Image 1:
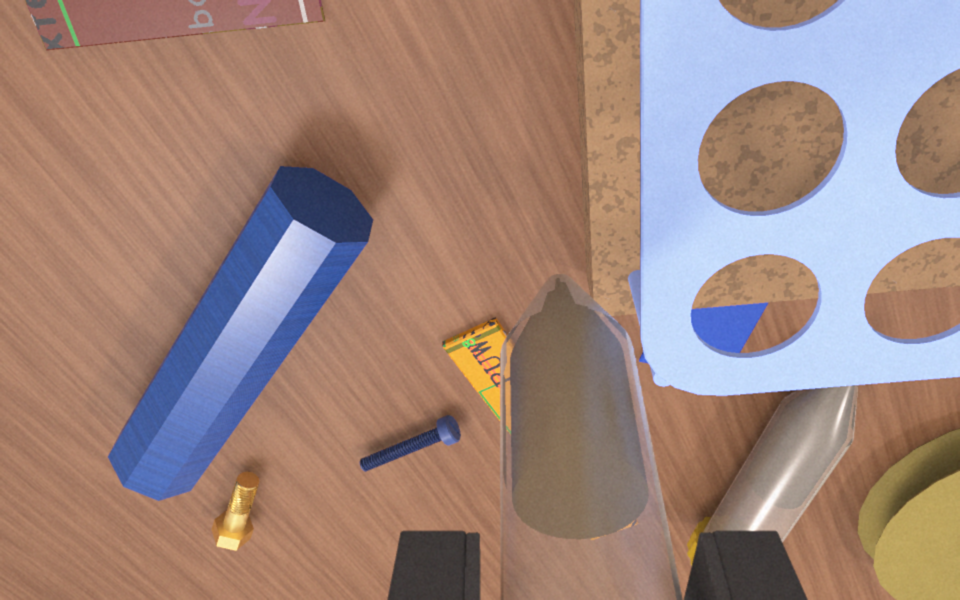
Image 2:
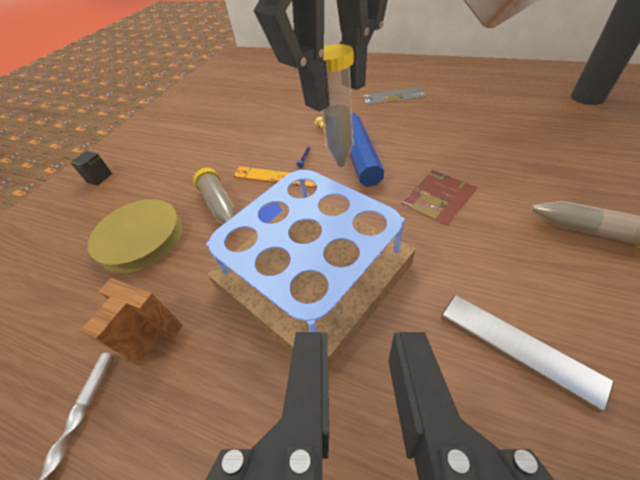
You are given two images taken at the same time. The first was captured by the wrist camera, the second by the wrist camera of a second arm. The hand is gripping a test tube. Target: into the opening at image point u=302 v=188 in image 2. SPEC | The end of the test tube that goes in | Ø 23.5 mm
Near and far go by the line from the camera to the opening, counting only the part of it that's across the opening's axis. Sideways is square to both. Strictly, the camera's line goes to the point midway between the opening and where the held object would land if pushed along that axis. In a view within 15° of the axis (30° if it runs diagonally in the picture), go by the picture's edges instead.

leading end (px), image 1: (559, 285)
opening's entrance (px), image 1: (755, 308)
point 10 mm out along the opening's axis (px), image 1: (769, 338)
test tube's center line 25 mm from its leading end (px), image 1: (567, 373)
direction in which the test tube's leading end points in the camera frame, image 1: [0.01, -0.62, 0.78]
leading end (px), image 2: (341, 166)
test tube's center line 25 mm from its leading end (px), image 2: (339, 141)
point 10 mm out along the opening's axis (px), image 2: (300, 179)
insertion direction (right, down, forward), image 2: [0.09, 0.64, 0.76]
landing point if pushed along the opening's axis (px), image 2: (341, 168)
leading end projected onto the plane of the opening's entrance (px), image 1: (558, 276)
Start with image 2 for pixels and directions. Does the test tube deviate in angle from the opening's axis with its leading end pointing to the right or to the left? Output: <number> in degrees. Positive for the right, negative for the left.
1.4
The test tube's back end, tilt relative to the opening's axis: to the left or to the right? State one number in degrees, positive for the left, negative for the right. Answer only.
1.4
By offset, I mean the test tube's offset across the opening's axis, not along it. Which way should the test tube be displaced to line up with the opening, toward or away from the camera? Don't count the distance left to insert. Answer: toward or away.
toward
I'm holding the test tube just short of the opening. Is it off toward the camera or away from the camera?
It's off away from the camera.
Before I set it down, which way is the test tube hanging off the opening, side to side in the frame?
Right
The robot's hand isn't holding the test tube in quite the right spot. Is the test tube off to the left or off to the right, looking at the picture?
It's off to the right.
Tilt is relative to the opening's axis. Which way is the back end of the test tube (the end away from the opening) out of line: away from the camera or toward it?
Away from the camera
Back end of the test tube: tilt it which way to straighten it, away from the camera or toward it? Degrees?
Toward the camera, 2.6°
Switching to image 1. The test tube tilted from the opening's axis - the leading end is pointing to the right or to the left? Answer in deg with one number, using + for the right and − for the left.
1.6
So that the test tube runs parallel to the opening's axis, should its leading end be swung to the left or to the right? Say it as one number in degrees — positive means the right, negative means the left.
-1.6
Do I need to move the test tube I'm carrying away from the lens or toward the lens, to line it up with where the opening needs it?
I need to move it away from the lens.
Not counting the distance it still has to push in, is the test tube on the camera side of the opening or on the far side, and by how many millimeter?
On the camera side, 21.6 mm.
